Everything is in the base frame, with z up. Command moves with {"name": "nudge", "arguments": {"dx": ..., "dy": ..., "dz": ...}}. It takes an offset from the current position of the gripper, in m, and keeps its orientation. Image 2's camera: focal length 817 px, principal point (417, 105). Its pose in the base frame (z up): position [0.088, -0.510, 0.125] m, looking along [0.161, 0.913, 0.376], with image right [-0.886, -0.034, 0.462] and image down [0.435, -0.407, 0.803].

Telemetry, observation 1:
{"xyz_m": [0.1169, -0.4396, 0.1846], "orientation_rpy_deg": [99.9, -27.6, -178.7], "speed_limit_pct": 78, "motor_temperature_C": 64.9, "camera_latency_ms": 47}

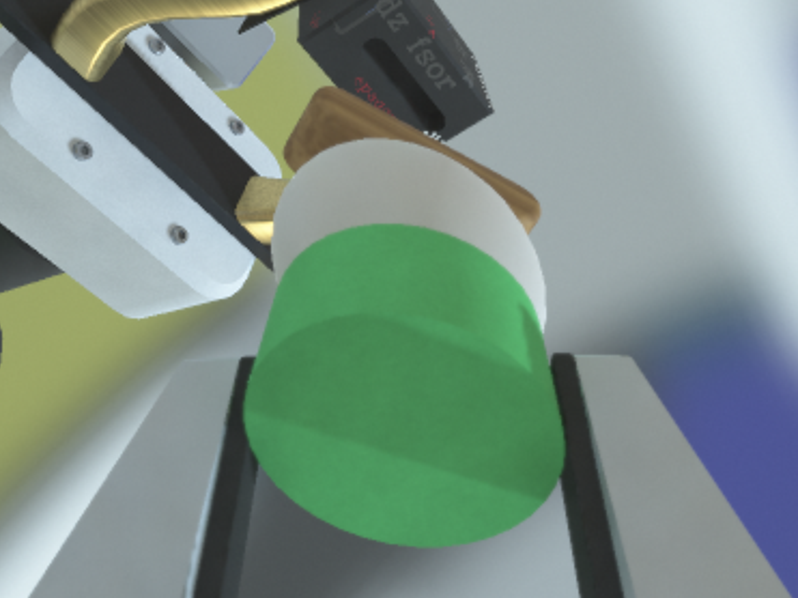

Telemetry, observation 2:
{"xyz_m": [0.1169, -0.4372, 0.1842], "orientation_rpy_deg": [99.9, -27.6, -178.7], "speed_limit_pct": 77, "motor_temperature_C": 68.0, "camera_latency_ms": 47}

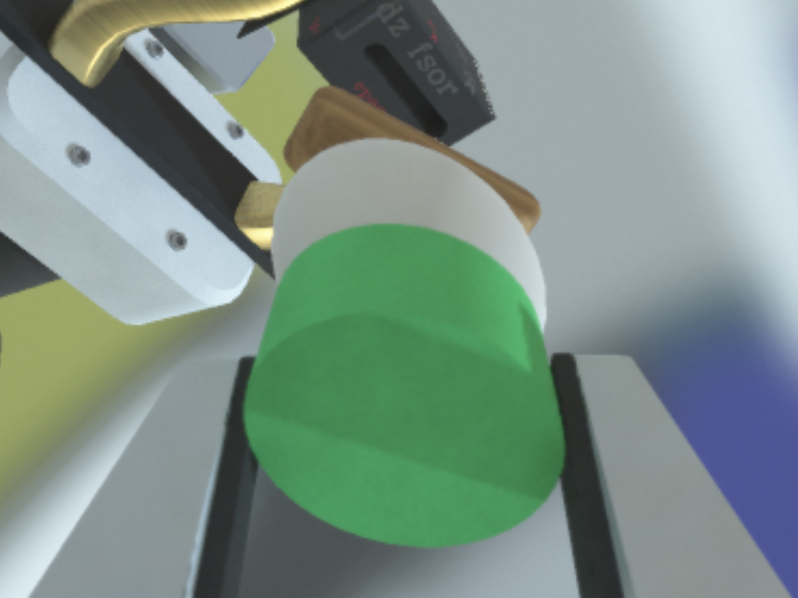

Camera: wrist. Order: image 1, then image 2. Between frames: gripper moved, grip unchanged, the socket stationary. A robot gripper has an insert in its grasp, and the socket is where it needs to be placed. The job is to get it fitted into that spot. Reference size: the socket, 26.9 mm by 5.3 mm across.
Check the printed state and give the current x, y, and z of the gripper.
[0.1169, -0.4372, 0.1842]
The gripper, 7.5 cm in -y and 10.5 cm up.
{"name": "nudge", "arguments": {"dx": 0.0000, "dy": -0.0750, "dz": 0.1050}}
